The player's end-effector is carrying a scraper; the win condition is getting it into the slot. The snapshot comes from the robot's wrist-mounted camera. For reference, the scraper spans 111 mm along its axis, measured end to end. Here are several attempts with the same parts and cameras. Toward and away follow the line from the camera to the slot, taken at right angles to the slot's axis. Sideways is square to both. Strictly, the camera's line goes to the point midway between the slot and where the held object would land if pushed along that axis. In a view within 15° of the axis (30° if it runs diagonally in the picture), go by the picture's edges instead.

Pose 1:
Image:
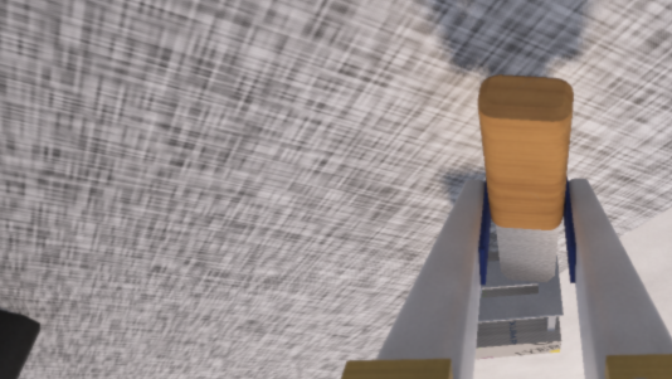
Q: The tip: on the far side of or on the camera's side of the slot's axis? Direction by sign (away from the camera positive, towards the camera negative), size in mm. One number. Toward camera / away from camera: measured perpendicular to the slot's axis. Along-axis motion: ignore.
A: -0.6
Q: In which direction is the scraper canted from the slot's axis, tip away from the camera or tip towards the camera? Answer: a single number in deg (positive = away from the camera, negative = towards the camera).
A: 0.0
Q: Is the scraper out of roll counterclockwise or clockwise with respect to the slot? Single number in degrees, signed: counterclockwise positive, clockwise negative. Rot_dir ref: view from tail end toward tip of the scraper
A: -8.5
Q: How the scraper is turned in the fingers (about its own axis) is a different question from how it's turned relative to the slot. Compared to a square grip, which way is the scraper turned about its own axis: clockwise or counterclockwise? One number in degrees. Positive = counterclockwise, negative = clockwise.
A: -5.1
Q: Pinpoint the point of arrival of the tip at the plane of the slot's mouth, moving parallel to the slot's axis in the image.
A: (528, 291)
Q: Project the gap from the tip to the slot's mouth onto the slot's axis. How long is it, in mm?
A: 11.6 mm

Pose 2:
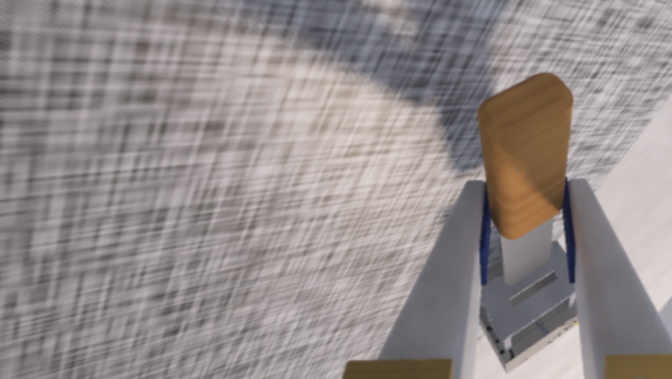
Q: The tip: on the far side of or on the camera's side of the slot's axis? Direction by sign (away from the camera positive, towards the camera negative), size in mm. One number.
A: -3.4
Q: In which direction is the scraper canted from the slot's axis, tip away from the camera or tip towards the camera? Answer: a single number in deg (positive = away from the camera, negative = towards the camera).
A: +2.2
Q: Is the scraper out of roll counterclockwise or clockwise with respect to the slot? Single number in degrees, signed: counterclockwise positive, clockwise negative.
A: 0.0
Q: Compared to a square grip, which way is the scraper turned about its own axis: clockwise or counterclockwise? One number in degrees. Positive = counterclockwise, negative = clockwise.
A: +31.7
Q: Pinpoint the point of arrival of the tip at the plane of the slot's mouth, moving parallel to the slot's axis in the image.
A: (528, 297)
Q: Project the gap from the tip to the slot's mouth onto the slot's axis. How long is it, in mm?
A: 24.6 mm

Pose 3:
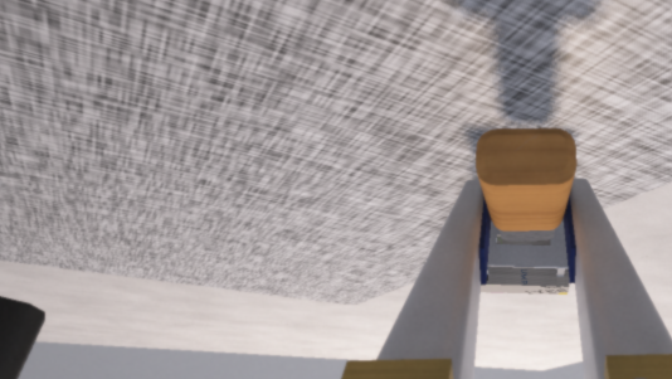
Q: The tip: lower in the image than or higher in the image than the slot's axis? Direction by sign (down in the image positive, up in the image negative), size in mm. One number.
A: +2.9
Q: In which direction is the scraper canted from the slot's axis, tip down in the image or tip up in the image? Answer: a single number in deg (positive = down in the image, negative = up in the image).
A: -6.6
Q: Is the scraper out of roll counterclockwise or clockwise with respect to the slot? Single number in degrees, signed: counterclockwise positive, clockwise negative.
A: +2.7
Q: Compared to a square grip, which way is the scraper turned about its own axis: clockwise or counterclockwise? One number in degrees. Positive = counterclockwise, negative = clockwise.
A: +0.1
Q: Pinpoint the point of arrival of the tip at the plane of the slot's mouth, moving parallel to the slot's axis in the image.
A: (527, 247)
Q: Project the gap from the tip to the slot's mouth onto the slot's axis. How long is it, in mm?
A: 10.7 mm

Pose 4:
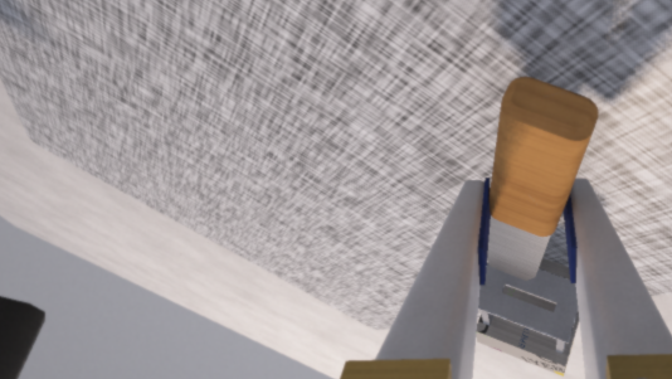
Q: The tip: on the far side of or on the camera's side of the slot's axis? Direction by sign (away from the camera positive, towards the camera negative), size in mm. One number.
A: +3.2
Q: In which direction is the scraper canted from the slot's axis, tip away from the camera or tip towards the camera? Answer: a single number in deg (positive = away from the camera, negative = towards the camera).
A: +2.9
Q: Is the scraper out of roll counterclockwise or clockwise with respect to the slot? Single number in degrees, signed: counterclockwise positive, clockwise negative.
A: +0.6
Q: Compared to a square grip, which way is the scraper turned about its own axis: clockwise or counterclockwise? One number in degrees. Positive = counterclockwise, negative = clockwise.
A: -20.4
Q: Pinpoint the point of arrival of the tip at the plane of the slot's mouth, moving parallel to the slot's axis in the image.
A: (510, 290)
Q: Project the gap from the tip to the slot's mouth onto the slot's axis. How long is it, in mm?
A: 18.5 mm

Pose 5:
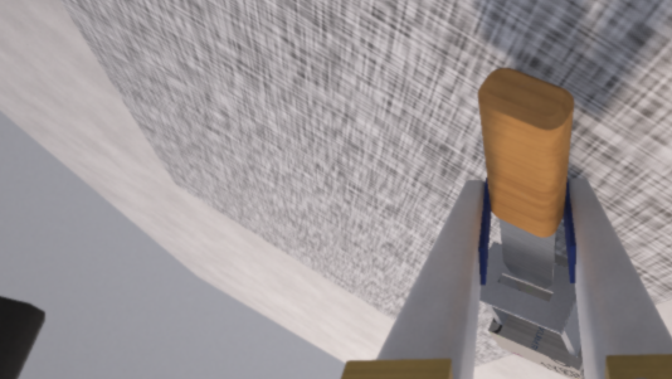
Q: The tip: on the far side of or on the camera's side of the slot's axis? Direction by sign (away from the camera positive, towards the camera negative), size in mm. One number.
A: +0.6
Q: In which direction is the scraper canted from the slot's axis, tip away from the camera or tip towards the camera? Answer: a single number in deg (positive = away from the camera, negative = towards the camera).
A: +11.9
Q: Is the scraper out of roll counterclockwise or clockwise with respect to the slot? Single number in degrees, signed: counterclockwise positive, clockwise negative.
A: -0.8
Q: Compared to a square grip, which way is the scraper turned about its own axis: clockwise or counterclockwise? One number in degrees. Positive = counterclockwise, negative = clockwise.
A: -27.1
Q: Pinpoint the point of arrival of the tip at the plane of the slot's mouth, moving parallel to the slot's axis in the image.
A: (529, 282)
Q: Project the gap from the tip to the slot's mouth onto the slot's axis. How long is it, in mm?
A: 1.9 mm

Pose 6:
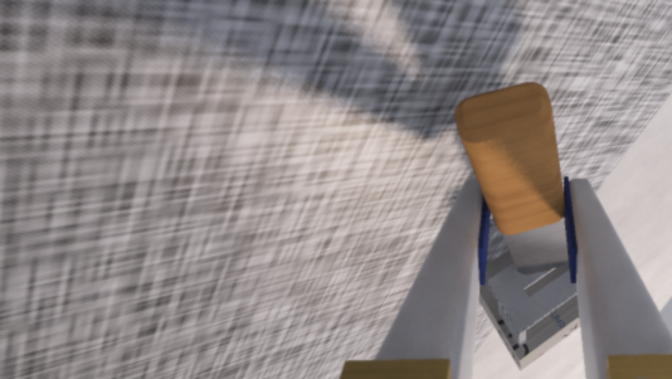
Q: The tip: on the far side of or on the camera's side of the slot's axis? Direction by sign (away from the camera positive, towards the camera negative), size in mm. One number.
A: +1.0
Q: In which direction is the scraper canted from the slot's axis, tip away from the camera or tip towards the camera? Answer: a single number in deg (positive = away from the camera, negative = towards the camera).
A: +4.1
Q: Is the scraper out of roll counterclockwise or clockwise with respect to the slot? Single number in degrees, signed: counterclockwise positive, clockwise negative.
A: -20.5
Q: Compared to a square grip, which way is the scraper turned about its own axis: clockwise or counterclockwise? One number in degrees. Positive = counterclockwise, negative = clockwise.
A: +12.7
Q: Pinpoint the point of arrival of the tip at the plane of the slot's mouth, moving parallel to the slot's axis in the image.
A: (545, 273)
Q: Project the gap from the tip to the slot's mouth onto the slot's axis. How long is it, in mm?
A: 3.4 mm
